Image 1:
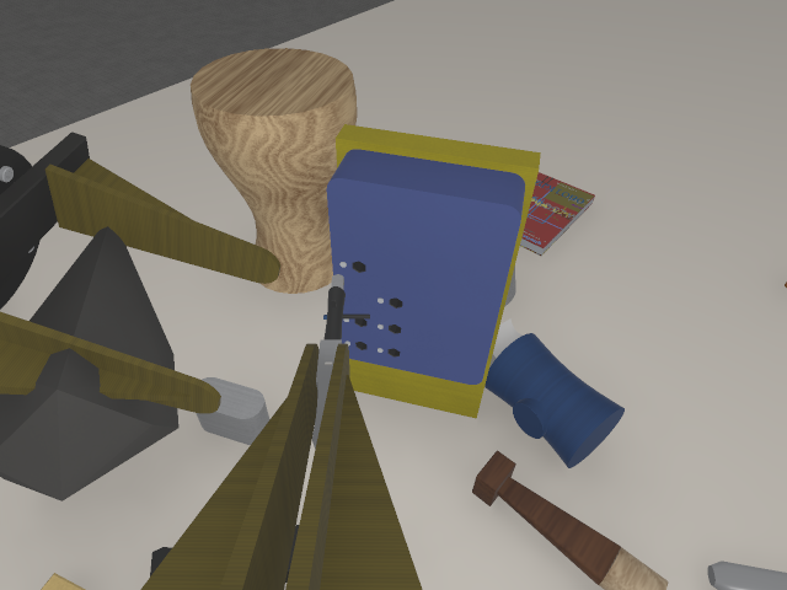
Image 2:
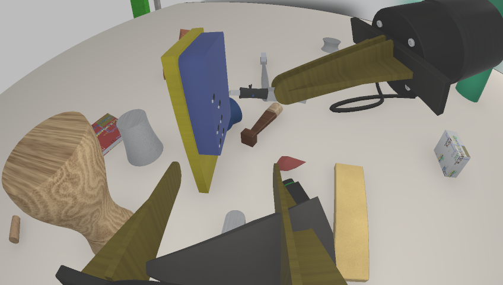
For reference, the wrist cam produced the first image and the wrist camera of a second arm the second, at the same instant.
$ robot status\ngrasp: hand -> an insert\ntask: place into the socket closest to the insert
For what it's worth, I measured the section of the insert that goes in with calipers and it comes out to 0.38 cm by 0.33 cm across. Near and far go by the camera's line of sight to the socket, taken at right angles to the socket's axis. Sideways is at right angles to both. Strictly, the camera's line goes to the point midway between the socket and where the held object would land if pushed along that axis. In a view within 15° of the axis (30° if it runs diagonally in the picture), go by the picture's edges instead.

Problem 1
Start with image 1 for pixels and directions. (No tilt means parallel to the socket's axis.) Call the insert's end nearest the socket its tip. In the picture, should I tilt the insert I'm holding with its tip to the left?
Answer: No
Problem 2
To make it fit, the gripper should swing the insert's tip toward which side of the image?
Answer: Right
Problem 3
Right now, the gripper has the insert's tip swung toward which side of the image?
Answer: Left
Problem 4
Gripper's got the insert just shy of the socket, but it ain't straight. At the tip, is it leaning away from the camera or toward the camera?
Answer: Toward
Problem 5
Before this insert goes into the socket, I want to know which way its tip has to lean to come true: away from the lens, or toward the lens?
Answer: Away from the lens
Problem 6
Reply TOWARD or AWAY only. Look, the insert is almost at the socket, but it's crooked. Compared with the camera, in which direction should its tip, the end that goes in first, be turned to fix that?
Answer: AWAY
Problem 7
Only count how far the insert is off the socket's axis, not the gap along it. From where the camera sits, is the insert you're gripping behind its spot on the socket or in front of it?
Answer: In front
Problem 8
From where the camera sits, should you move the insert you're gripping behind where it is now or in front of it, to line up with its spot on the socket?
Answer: Behind
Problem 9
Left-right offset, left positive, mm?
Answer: 4.2 mm
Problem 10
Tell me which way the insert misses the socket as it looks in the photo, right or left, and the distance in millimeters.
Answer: Left, 4.2 millimeters
